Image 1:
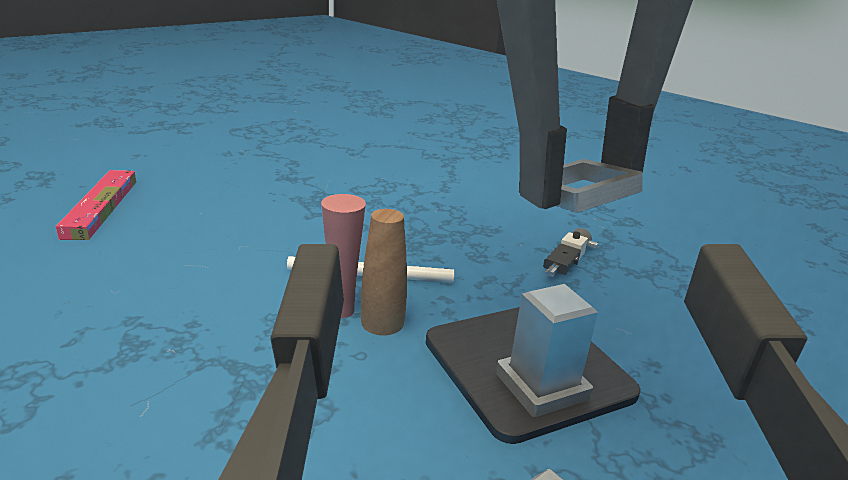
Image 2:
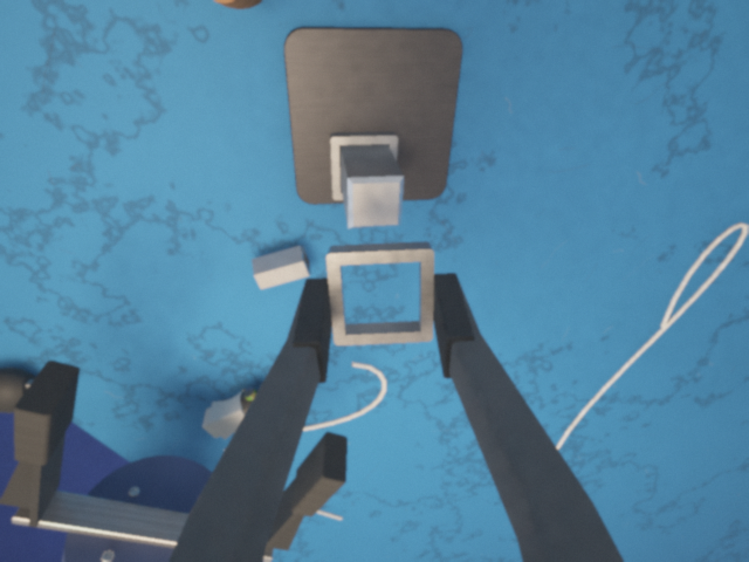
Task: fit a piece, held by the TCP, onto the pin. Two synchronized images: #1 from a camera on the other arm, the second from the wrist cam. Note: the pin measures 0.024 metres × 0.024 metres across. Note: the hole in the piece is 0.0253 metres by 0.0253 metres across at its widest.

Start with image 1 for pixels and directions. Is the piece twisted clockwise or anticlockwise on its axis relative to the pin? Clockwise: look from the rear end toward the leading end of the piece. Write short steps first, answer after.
Across its leading end, its midline runs from [546, 203] to [612, 183]
Matched to the pin, that would run from [545, 203] to [614, 183]
So it's rolled about 3° anticlockwise
Answer: Anticlockwise
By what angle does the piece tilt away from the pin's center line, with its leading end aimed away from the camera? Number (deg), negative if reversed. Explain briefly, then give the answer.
If it were straight, the piece would be seen about 68° from end-on
It's seen about 72° from end-on
Its rear end leans 72 - 68 = 4° further from the camera, so its leading end points nearer to the camera
Answer: -4
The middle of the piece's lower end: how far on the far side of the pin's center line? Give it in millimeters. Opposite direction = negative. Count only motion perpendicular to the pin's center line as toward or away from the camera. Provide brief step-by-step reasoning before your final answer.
Image 1: leading end at [580, 193], pin at [560, 299]
Image 2: leading end at [381, 289], pin at [376, 205]
Let g be the gap along the axis, d the offset away from image 1's camera, and s the offset to the right in image 1
s ≈ -0.6 mm
In image 1 it looks 42.3 mm out along the axis: 0.85 g + 0.52 d = 42.3
In image 2 it looks -7.1 mm across the axis (right is positive): 0.87 d + 0.49 s = -7.1
Solving: g = 54.6 mm, d = -7.8 mm
Answer: -7.8
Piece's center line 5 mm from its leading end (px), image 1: [580, 180]
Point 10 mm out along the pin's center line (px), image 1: [564, 280]
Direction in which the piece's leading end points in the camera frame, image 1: [0.12, 0.93, 0.36]
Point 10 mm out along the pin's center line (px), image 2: [379, 215]
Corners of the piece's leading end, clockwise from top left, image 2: [327, 245], [431, 240], [429, 330], [335, 334]
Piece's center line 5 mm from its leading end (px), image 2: [381, 296]
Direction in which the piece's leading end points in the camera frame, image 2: [-0.02, -0.41, 0.91]
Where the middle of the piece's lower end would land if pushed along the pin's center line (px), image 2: [362, 216]
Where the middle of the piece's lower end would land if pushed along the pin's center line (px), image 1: [556, 308]
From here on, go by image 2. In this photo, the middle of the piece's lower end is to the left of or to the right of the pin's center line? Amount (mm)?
7.0 mm left
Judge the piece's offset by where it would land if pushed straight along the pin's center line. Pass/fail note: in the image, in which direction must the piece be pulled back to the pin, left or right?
Right
